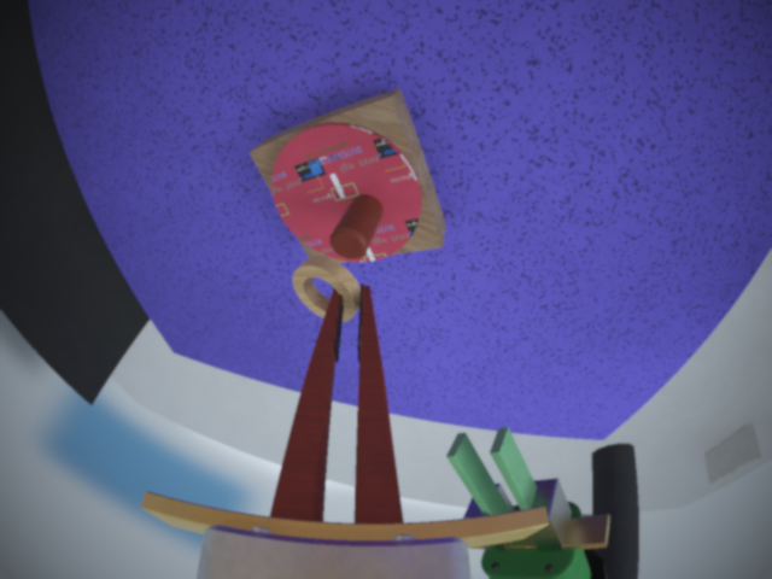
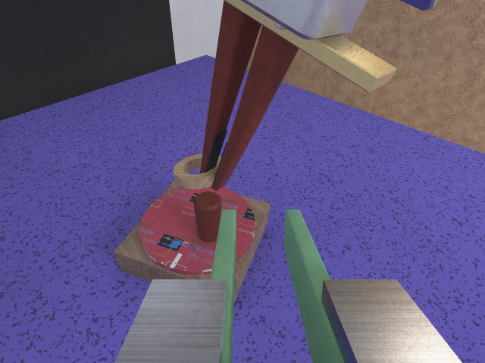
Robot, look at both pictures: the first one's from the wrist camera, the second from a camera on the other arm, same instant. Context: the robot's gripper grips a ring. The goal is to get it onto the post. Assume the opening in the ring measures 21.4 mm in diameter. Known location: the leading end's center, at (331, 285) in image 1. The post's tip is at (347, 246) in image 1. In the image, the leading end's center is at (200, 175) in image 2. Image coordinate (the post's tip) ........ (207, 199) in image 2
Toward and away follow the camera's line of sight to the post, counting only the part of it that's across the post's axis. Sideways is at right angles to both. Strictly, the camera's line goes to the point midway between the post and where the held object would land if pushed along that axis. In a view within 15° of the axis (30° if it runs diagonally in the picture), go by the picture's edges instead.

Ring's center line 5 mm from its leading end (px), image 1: (325, 292)
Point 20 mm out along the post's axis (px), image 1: (334, 271)
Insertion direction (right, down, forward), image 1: [0.23, -0.68, 0.70]
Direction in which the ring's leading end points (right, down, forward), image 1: [0.42, -0.63, 0.66]
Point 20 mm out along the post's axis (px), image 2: (206, 178)
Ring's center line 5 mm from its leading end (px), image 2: (199, 169)
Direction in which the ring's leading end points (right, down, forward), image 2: [0.11, 0.83, 0.54]
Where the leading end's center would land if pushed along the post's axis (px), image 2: (202, 201)
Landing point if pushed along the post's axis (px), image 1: (347, 253)
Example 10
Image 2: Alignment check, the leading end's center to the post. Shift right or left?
Right
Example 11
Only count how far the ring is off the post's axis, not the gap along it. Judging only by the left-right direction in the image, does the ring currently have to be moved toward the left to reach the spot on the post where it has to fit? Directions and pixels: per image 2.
No
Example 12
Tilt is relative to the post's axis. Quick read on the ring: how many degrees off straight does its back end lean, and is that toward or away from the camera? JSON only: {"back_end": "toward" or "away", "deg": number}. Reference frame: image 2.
{"back_end": "away", "deg": 9}
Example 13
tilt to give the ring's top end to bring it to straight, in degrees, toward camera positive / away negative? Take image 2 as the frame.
+9°
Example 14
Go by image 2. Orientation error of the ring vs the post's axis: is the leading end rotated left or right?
Right
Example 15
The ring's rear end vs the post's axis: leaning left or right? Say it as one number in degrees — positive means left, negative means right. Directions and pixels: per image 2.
7
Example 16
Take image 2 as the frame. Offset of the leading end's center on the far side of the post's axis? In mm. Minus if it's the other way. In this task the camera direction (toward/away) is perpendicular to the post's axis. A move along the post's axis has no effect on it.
-2.7
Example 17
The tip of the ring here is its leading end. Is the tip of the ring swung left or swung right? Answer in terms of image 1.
It's swung right.
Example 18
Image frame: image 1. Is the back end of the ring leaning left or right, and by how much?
Left, 11°
